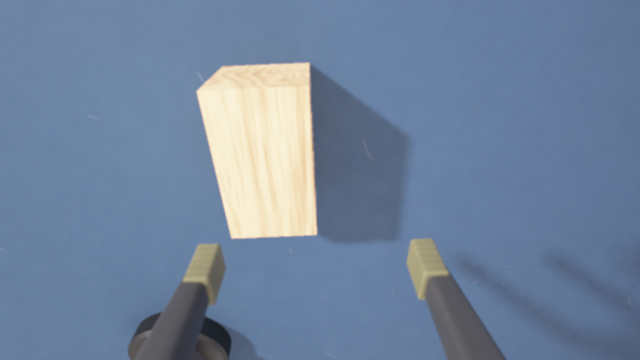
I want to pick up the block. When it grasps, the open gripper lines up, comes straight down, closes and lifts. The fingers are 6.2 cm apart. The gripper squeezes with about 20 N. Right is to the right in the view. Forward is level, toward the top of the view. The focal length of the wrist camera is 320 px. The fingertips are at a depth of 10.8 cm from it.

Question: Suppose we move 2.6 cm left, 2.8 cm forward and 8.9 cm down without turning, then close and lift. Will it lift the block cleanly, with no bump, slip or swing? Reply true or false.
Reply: true

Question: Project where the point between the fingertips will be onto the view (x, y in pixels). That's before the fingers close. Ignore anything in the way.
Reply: (264, 93)
